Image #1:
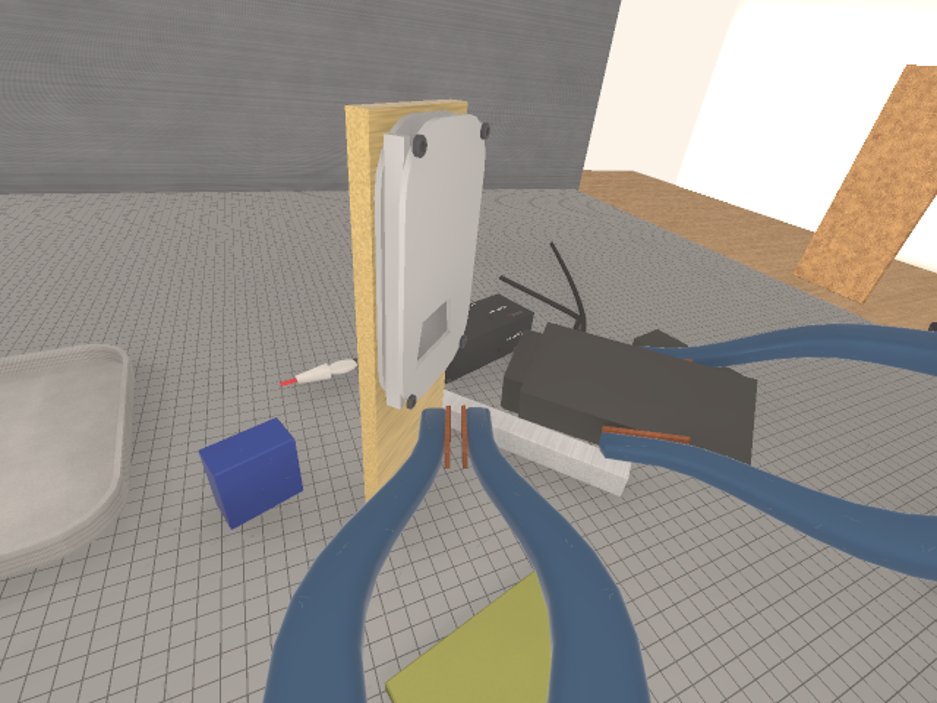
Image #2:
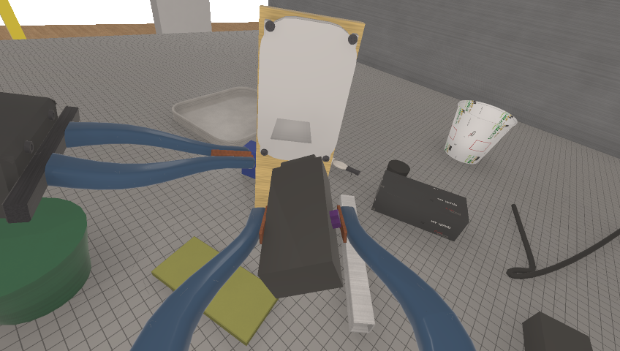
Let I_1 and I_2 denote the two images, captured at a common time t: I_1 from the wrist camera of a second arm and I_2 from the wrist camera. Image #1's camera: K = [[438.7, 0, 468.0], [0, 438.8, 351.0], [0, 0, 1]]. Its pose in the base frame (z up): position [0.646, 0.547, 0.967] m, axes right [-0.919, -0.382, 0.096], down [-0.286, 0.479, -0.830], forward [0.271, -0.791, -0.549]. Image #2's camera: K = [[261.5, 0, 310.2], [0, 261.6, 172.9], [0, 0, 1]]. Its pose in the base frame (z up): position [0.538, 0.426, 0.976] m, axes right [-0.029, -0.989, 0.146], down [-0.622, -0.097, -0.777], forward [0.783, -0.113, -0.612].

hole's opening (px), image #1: [436, 329]
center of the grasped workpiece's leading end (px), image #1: [513, 364]
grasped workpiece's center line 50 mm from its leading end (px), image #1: [651, 406]
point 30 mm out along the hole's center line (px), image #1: [513, 353]
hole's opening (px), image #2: [292, 131]
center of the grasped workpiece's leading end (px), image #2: [301, 167]
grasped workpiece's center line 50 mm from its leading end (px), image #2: [301, 228]
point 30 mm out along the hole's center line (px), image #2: [291, 155]
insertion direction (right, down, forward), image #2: [-0.03, -0.62, 0.78]
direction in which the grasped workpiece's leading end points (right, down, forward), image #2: [-0.03, -0.62, 0.78]
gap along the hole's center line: 29 mm
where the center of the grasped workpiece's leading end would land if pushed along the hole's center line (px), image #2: [301, 144]
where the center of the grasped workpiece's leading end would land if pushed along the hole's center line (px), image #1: [443, 342]
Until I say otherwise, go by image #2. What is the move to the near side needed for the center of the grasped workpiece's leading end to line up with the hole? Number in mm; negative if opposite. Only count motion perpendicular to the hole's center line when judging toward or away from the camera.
11
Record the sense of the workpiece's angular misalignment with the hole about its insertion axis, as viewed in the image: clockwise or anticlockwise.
anticlockwise
